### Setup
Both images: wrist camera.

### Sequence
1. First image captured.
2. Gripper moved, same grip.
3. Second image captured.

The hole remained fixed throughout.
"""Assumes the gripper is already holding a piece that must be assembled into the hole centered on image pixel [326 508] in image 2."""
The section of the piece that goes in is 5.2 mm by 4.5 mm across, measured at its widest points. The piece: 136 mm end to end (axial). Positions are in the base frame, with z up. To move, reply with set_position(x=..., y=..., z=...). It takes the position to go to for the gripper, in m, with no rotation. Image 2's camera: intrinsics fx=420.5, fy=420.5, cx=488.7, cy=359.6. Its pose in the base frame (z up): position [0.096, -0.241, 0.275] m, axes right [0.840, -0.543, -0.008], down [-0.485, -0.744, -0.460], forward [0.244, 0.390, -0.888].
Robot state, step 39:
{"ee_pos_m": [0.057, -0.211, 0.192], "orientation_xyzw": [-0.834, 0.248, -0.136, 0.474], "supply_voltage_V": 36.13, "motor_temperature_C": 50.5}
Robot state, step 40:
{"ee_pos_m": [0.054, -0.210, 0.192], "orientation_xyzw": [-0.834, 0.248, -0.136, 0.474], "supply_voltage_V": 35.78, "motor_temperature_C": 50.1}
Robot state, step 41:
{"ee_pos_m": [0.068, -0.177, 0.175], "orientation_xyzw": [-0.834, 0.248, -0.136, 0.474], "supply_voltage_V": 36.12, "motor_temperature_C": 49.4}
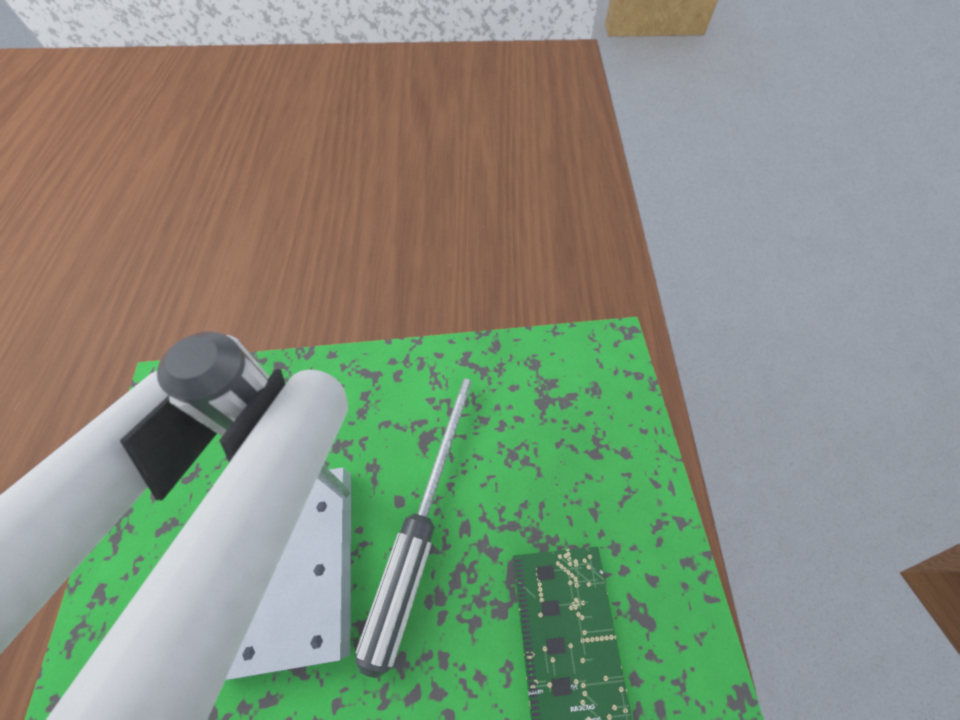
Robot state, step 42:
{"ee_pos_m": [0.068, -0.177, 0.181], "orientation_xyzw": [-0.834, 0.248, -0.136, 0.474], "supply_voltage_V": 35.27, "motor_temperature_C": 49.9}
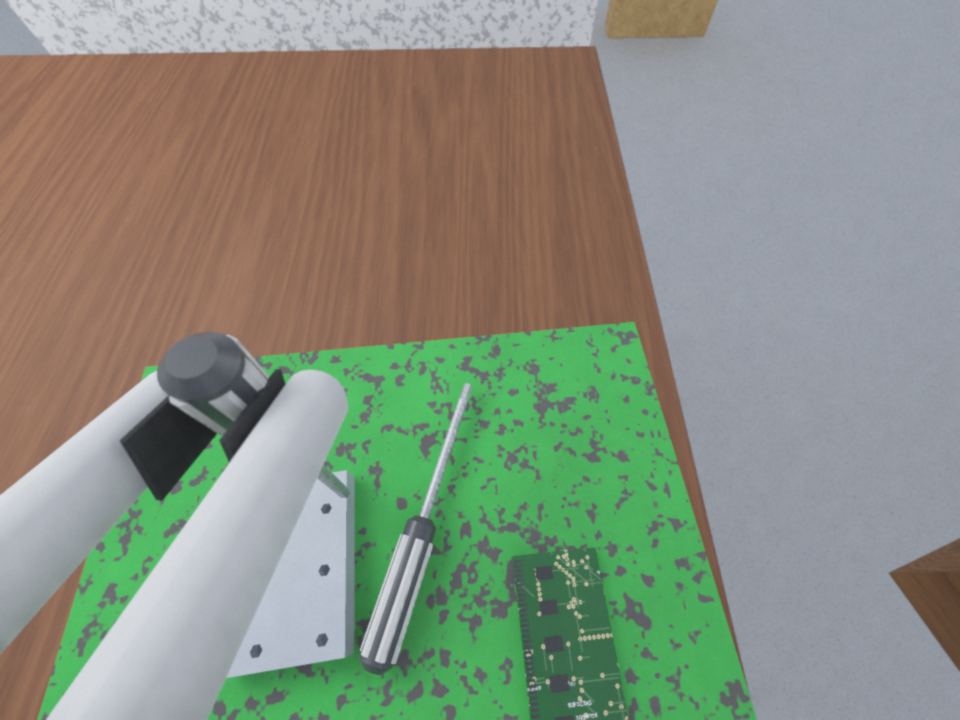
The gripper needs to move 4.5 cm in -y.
set_position(x=0.068, y=-0.222, z=0.181)
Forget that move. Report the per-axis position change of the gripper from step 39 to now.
[0.011, 0.034, -0.011]
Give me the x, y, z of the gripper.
[0.068, -0.177, 0.181]
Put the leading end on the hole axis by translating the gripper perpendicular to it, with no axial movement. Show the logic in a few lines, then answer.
Now at [0.068, -0.177, 0.181]
Move by [-0.012, 0.000, 0.000]
x: 0.068 - 0.012 = 0.056
y: -0.177 + 0.000 = -0.177
z: 0.181 + 0.000 = 0.181
Answer: set_position(x=0.056, y=-0.177, z=0.181)
